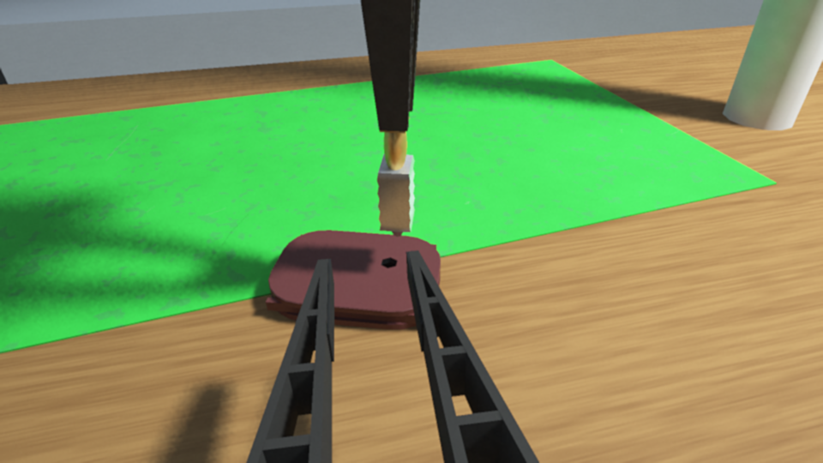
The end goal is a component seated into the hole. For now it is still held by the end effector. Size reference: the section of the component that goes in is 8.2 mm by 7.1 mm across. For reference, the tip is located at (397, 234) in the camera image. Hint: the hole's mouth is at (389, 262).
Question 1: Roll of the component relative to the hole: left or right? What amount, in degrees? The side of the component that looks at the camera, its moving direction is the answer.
right, 2°
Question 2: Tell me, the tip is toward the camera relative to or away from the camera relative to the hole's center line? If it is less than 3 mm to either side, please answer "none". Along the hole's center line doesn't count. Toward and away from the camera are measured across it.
none
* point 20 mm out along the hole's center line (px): (387, 228)
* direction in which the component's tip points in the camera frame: [0.01, 0.81, 0.58]
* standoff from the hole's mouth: 16 mm
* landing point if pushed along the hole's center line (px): (398, 262)
